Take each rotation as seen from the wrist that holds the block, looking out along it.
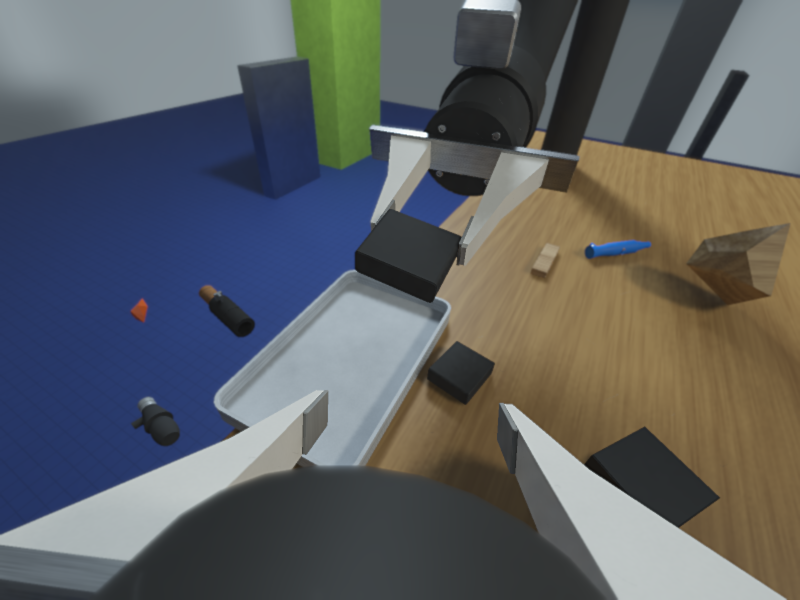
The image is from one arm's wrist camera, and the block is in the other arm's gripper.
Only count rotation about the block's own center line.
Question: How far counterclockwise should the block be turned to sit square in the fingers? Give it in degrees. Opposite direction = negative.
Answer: -8
